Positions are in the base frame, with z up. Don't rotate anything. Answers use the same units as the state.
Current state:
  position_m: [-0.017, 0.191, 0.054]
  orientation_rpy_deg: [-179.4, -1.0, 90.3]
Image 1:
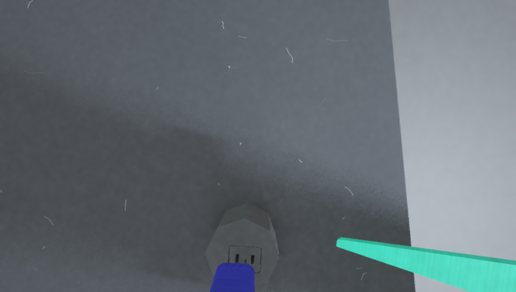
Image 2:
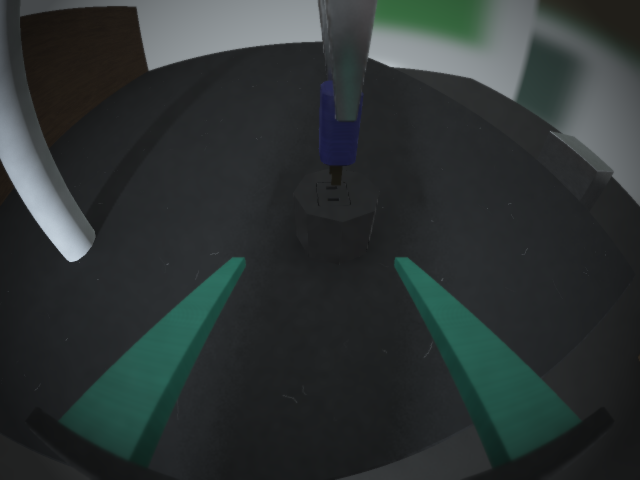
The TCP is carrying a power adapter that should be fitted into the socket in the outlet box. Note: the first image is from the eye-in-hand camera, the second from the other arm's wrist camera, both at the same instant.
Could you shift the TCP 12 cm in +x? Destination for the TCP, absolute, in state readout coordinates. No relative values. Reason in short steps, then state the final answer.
Now at [-0.017, 0.191, 0.054]
Move by [0.120, 0.000, 0.000]
x: -0.017 + 0.120 = 0.103
y: 0.191 + 0.000 = 0.191
z: 0.054 + 0.000 = 0.054
Final answer: [0.103, 0.191, 0.054]
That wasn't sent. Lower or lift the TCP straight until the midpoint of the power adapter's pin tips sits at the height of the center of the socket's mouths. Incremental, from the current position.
[0.000, 0.000, -0.008]
